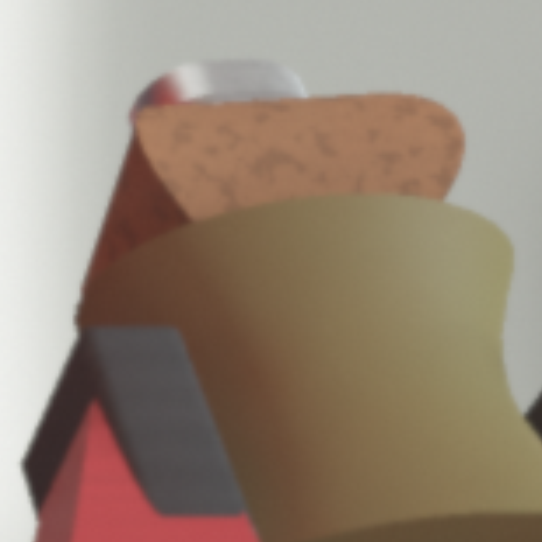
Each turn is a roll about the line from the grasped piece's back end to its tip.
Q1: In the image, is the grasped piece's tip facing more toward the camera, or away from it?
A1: Away

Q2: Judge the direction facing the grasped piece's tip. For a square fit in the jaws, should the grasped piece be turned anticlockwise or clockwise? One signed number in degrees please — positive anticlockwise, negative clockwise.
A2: 5
